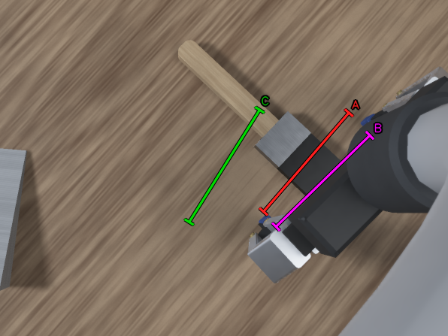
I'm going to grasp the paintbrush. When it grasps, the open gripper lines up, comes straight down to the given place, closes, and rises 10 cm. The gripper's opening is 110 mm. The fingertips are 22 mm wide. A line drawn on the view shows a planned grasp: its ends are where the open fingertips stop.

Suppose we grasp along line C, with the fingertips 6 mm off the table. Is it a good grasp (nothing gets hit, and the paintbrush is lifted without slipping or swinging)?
No.
